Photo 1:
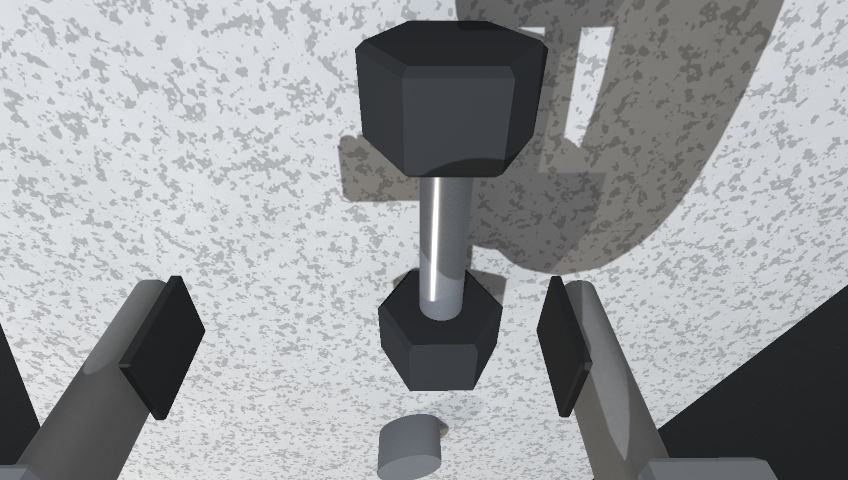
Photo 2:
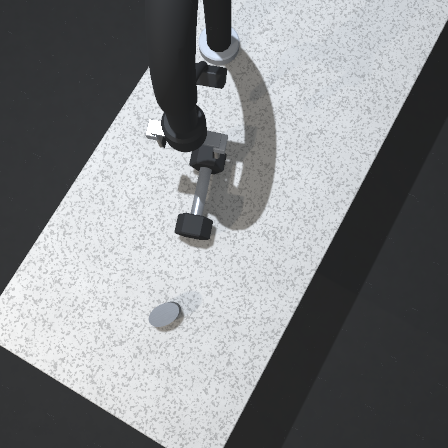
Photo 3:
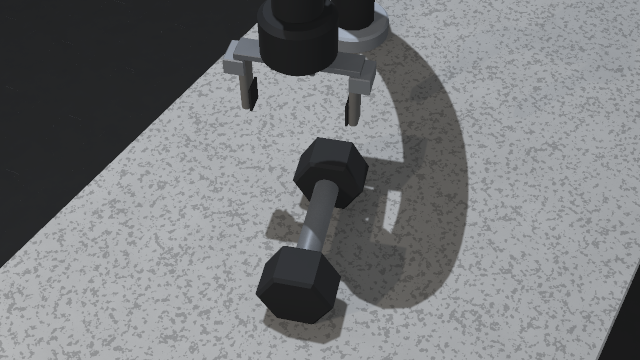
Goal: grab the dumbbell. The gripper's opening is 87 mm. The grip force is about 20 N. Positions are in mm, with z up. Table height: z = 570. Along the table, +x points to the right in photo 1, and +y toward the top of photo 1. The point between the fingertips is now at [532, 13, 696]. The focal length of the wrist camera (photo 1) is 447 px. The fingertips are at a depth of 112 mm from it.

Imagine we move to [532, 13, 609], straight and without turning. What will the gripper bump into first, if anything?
The dumbbell

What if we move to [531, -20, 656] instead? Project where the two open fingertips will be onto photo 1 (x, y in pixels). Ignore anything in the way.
[263, 284] and [501, 285]

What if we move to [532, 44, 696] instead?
[146, 201] and [567, 204]

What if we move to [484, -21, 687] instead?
[85, 360] and [366, 359]

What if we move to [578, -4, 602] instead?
[395, 168] and [592, 169]

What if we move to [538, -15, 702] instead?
[242, 388] and [554, 387]

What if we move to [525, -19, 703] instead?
[199, 399] and [506, 398]

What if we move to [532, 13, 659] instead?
[239, 216] and [516, 218]
